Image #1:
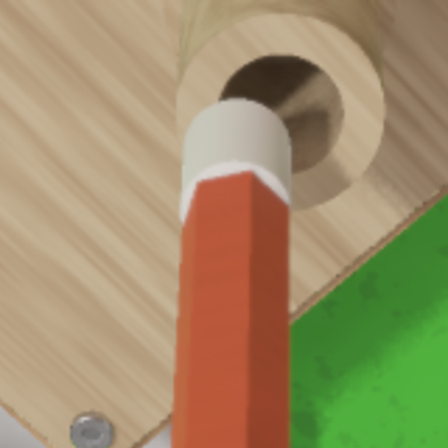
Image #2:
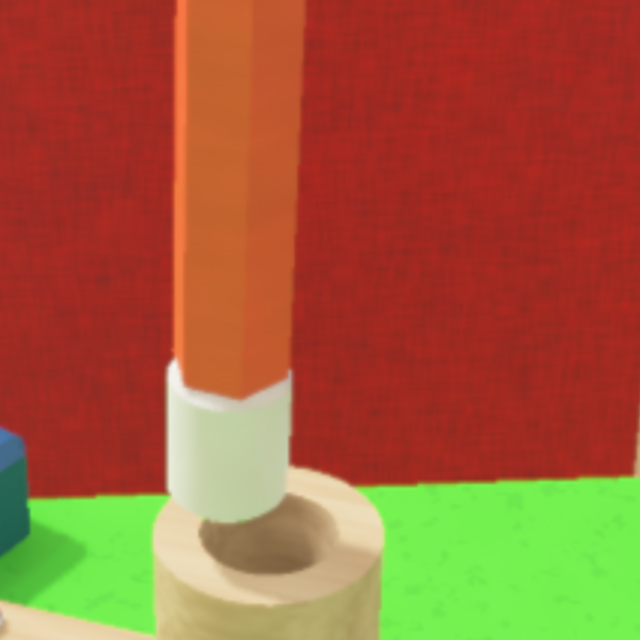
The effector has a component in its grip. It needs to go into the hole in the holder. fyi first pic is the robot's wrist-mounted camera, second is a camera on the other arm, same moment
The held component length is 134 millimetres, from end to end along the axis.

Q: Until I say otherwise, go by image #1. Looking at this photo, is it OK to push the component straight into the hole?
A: No. Swing the component's tail end 3° towards the camera, pivoting on its leading end. Shift the component 4.1 mm right. Then slide it straight in.
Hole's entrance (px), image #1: (280, 115)
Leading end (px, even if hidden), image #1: (237, 143)
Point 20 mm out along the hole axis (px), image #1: (280, 212)
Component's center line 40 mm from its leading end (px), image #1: (231, 380)
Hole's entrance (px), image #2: (268, 532)
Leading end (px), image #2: (227, 492)
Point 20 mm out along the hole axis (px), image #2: (270, 339)
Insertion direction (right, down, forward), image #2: [-0.02, 0.88, 0.48]
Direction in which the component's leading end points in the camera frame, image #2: [-0.05, 0.85, 0.53]
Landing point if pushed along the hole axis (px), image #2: (227, 545)
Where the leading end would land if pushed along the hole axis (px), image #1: (237, 116)

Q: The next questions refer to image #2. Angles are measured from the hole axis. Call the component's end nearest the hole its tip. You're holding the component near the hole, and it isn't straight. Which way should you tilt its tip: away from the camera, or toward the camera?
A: toward

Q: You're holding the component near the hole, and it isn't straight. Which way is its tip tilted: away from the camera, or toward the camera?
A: away
